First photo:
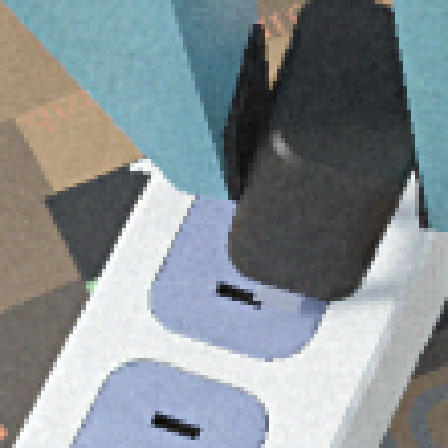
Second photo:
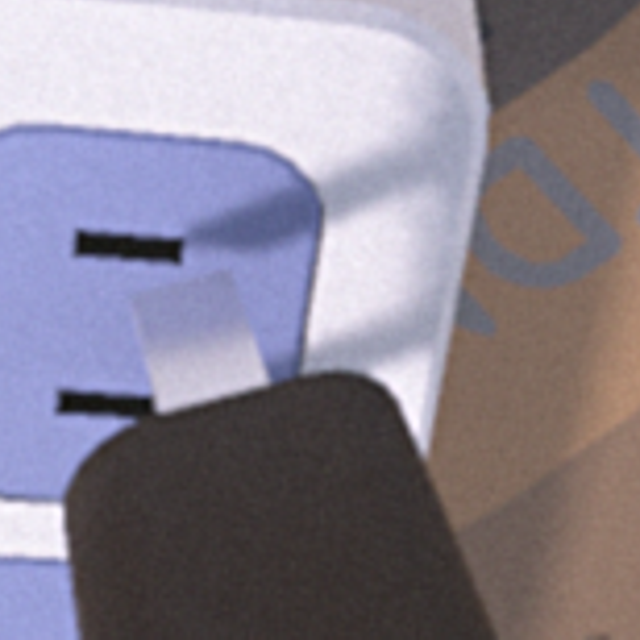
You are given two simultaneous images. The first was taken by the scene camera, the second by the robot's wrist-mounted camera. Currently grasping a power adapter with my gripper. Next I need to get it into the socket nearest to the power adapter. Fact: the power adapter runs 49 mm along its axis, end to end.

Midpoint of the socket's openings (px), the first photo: [257, 258]
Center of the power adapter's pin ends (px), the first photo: [285, 263]
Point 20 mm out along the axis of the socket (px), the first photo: [247, 177]
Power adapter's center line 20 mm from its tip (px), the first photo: [313, 195]
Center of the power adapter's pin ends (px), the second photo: [187, 364]
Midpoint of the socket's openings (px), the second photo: [118, 327]
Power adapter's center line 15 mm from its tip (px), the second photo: [239, 548]
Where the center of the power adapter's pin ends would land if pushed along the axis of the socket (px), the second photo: [190, 341]
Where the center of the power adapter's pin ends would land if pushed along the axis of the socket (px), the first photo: [286, 272]

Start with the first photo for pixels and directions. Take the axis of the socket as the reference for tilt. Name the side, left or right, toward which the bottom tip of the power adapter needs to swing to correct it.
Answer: right

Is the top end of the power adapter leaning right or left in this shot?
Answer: Right.

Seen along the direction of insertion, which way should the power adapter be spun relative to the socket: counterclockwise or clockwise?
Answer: It should be spun clockwise.

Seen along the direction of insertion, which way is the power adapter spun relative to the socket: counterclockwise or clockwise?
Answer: It's spun counterclockwise.

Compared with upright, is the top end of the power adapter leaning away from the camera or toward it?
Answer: toward

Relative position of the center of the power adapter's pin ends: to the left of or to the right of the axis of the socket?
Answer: Right

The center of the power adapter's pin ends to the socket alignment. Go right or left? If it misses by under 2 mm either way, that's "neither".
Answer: Left

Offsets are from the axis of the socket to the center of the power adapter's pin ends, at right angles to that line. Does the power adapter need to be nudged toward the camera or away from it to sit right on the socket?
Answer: Away from it

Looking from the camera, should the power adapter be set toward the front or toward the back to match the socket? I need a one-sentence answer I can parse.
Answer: It should be set toward the back.
